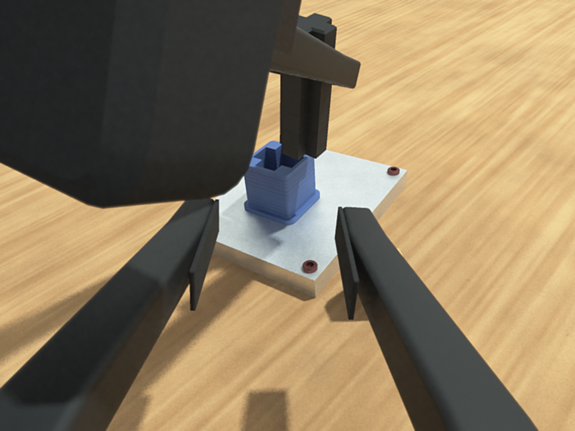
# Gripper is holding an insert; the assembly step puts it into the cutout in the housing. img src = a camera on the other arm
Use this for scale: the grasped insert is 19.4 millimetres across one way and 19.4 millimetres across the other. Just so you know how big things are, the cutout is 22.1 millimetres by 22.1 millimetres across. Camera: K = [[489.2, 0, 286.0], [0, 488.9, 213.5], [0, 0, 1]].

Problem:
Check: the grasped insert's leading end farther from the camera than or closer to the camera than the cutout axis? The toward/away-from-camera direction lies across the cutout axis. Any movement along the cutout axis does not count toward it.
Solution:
closer

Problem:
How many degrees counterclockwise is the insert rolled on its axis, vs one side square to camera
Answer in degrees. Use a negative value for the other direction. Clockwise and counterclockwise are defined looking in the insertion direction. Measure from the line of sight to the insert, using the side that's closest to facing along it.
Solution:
-33

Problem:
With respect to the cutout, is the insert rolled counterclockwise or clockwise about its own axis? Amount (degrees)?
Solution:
clockwise, 2 degrees

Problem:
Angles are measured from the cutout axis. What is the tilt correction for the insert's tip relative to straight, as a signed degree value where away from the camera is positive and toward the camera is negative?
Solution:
-7°

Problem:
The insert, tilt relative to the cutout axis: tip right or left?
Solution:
left

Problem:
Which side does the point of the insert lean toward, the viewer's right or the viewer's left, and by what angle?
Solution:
The viewer's left, 5°

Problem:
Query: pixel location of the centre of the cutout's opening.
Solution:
(278, 157)

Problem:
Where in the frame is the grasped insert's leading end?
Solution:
(302, 148)

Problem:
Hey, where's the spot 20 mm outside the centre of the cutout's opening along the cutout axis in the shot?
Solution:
(274, 117)

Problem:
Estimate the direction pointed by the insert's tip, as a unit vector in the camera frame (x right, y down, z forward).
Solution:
[-0.02, 0.74, 0.68]

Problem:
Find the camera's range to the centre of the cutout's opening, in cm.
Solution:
23.1 cm

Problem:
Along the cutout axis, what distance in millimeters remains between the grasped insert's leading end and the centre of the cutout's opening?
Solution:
8.2 mm

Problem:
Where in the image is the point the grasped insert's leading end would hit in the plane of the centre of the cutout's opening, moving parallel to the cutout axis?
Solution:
(303, 164)

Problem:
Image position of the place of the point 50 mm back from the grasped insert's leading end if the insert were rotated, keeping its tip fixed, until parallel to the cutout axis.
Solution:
(296, 33)
